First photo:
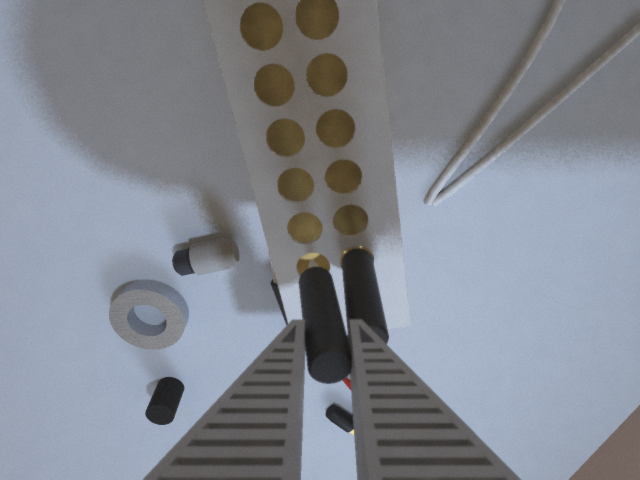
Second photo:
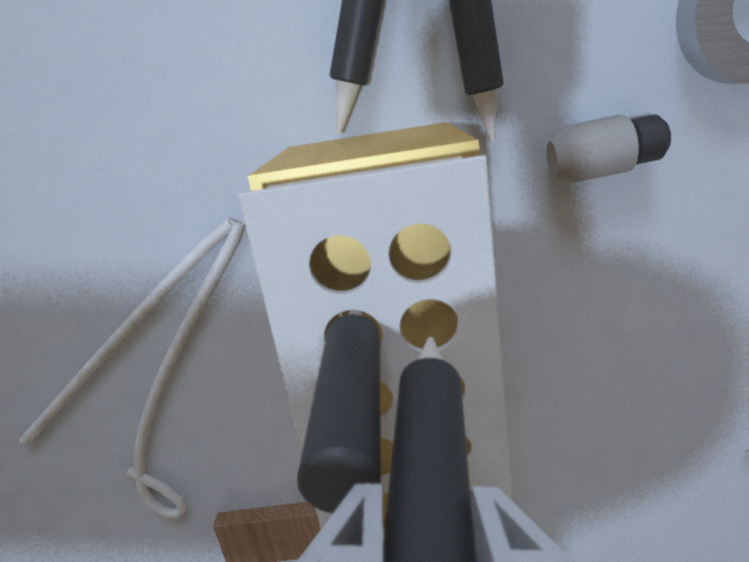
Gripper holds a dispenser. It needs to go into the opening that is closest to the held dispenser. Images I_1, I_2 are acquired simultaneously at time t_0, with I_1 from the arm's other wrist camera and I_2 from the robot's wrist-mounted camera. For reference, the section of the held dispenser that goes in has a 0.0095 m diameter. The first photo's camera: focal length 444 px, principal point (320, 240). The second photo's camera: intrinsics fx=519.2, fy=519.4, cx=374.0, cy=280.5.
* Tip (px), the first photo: (312, 260)
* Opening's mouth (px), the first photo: (313, 267)
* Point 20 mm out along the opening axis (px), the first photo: (312, 291)
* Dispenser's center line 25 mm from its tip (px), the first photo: (316, 287)
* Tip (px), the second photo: (430, 340)
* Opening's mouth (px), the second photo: (429, 326)
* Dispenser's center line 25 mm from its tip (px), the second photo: (430, 396)
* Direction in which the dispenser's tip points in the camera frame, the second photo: [0.10, -0.41, 0.91]
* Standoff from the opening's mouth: 0 mm
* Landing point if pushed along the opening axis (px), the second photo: (430, 339)
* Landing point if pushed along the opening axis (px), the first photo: (312, 260)
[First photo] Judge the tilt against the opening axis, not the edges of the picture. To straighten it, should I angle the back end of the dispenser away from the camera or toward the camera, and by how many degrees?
Away from the camera, 4 degrees
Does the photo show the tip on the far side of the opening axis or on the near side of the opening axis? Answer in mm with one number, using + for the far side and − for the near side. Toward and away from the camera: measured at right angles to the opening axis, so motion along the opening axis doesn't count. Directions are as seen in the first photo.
-4
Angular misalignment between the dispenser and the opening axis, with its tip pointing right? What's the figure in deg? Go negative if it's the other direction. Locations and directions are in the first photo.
-5
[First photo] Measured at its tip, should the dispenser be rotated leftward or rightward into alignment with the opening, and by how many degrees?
Rightward, 5°
